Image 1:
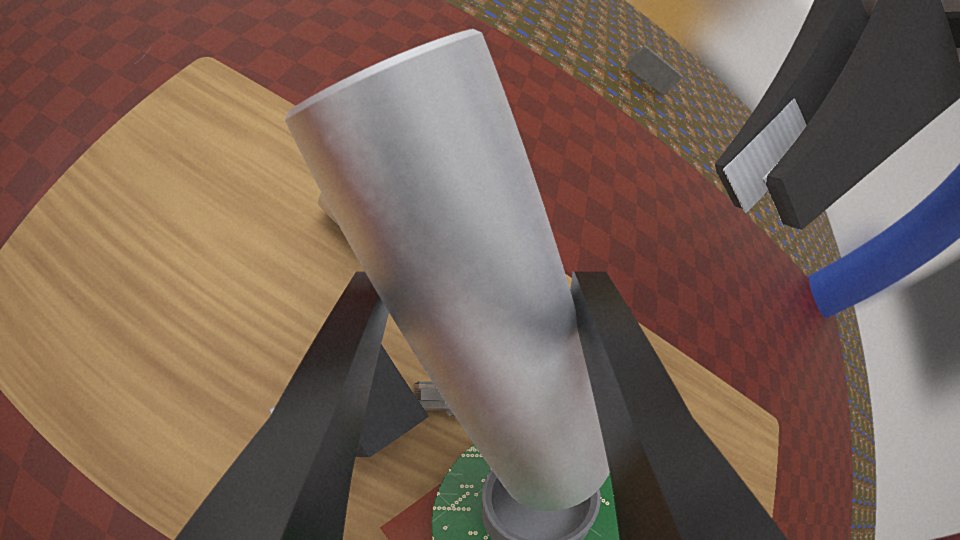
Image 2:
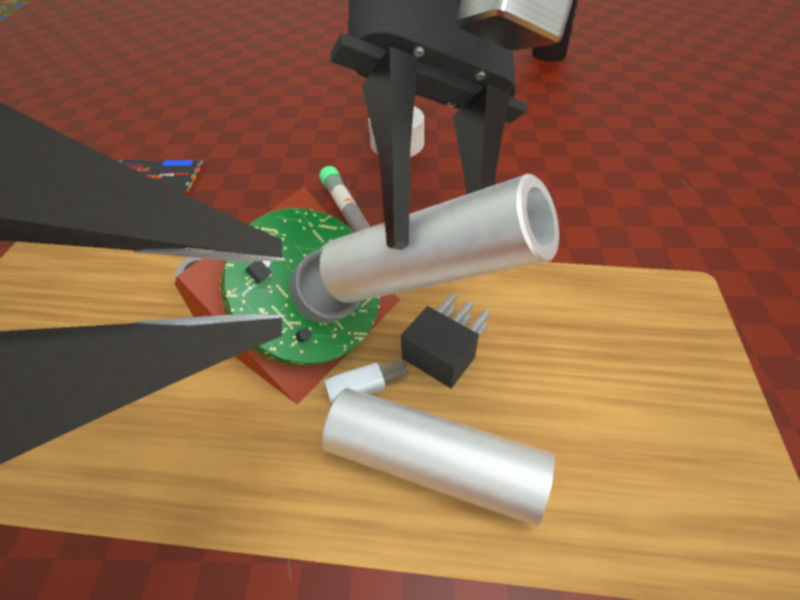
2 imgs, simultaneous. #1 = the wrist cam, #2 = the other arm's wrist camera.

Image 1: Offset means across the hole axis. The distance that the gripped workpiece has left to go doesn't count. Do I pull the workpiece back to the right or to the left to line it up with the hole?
left
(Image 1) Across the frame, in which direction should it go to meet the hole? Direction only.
left
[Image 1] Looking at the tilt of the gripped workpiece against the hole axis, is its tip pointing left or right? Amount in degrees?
20° right
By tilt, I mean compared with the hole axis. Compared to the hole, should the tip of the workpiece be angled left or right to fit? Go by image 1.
Left.
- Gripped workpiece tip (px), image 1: [555, 459]
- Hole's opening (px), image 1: [542, 493]
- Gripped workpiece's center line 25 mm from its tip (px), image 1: [533, 411]
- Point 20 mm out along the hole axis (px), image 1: [549, 465]
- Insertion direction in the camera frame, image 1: [0.00, 0.84, 0.54]
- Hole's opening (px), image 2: [331, 283]
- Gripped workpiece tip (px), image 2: [345, 270]
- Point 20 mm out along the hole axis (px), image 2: [344, 273]
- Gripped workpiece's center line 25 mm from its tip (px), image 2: [379, 261]
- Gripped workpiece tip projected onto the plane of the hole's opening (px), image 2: [329, 282]
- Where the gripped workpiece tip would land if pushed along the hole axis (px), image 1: [545, 494]
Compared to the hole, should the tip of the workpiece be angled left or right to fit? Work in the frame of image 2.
Right.
